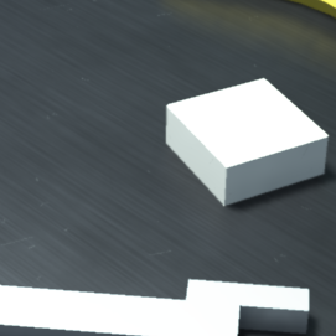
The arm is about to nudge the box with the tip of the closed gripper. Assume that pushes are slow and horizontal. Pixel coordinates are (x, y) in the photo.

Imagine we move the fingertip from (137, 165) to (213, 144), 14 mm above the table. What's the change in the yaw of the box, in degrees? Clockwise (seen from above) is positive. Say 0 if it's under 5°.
0
